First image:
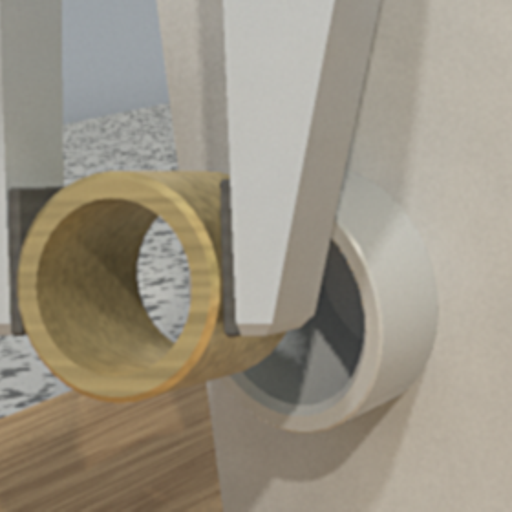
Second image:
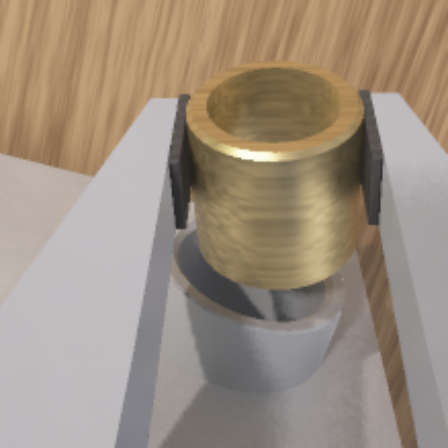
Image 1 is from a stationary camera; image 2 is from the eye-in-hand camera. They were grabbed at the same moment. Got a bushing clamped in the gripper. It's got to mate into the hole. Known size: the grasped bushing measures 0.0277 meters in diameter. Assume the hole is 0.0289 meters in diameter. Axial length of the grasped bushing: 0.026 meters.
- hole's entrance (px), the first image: (278, 308)
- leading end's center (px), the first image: (207, 273)
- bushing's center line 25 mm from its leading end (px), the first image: (116, 286)
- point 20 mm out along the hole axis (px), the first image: (180, 345)
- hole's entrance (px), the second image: (254, 264)
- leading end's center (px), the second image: (277, 229)
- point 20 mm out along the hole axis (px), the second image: (286, 173)
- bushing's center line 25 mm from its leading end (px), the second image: (274, 108)
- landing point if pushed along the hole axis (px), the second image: (255, 291)
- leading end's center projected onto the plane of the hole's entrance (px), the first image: (271, 252)
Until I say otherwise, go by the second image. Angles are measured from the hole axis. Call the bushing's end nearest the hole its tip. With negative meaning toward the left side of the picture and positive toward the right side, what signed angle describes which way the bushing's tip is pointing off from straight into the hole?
+16°
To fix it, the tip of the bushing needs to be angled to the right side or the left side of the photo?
It needs to be angled to the left side.
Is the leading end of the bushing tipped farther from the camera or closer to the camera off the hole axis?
farther
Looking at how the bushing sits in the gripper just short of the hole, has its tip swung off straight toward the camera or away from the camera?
Its tip has swung 14° away from the camera.
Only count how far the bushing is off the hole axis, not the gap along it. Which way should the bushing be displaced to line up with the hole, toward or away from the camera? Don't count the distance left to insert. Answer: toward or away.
away
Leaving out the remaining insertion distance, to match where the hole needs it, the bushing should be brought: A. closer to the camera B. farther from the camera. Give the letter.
B
